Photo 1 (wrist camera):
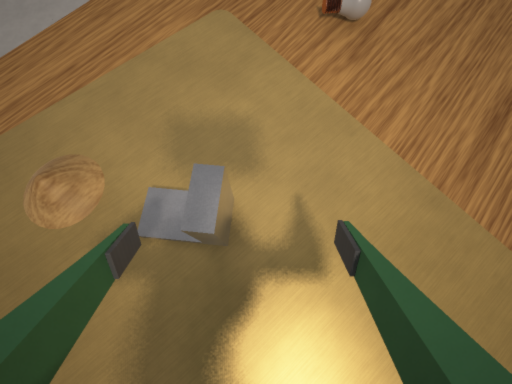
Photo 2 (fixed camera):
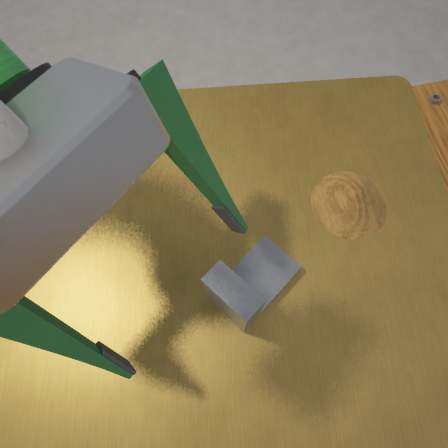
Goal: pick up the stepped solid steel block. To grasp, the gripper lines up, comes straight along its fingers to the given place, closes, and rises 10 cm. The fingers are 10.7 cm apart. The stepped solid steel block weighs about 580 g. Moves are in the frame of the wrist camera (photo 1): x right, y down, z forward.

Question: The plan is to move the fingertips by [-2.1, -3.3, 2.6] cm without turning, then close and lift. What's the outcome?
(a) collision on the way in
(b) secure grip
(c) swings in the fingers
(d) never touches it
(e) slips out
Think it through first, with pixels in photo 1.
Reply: Open fingertips: [125, 175] and [289, 174]
Their height above the table: 5.4 cm
Way in: clear.
The fingers overlap it by 2.7 cm from their tips.
Width at the pads: 1.9 cm
Once gripped, the pads press on it head-on.
Weight: about 580 g
Center of mass: [200, 212]
The pads can hold that.
Answer: b

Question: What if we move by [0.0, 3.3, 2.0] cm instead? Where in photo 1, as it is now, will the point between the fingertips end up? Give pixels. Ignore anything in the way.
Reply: [239, 280]

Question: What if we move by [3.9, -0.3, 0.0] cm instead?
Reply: [309, 226]
